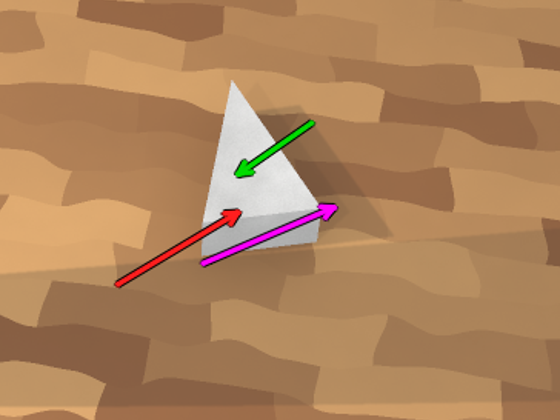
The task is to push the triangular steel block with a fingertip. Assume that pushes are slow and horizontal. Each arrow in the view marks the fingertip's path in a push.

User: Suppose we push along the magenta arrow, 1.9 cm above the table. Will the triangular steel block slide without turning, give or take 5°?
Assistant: No.
